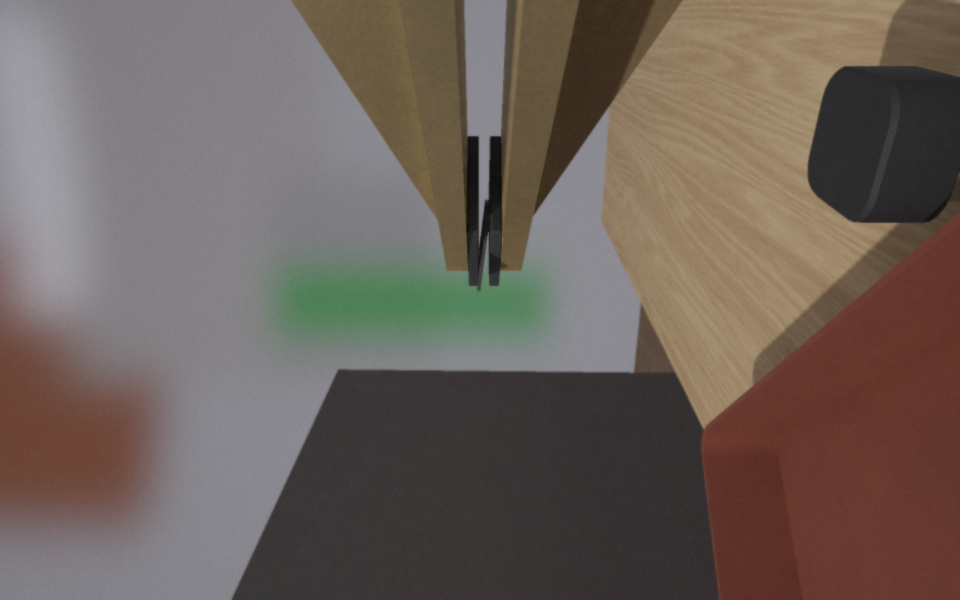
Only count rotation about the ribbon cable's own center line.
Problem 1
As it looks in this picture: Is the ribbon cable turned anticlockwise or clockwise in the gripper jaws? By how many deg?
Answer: 7 degrees clockwise
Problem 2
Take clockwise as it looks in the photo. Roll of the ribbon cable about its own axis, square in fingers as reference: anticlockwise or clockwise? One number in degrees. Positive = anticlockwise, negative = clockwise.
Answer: -7
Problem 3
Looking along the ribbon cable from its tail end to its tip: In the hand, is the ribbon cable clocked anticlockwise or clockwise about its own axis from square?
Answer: clockwise
